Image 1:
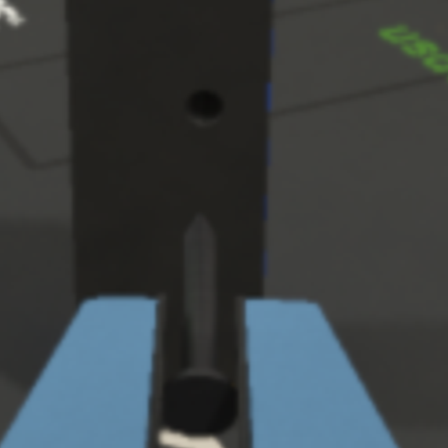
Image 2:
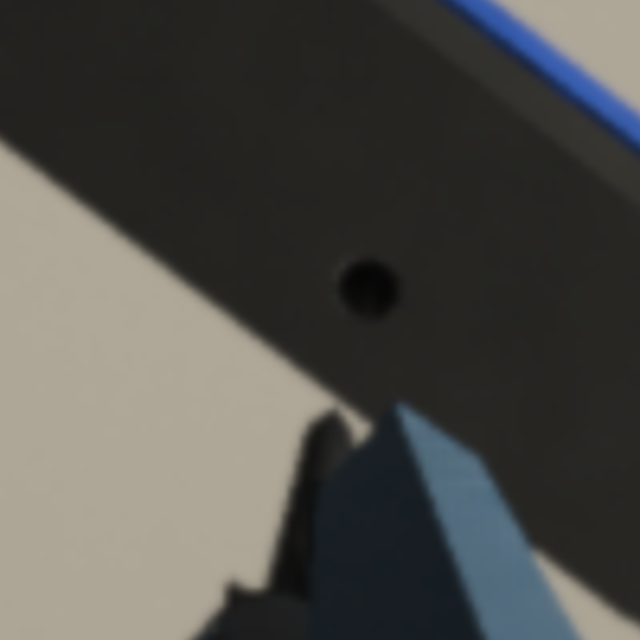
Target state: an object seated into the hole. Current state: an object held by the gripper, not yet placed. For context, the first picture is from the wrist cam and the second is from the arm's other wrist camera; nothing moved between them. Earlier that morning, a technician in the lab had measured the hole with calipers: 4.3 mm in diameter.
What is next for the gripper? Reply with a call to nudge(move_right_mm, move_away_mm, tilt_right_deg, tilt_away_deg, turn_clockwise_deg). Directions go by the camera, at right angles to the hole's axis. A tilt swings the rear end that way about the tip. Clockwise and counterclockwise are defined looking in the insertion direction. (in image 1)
nudge(0.4, -0.3, 0, 0, 0)
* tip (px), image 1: (200, 214)
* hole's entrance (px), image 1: (204, 107)
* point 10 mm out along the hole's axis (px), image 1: (204, 145)
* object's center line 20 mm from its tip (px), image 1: (199, 321)
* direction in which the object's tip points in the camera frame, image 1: [0.01, -0.41, 0.91]
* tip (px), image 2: (335, 410)
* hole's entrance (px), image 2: (366, 288)
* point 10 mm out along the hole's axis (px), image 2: (355, 335)
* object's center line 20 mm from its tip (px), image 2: (303, 547)
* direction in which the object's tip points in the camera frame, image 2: [0.11, -0.25, 0.96]
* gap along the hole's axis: 25 mm
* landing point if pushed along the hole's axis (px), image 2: (365, 282)
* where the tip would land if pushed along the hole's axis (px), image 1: (201, 109)
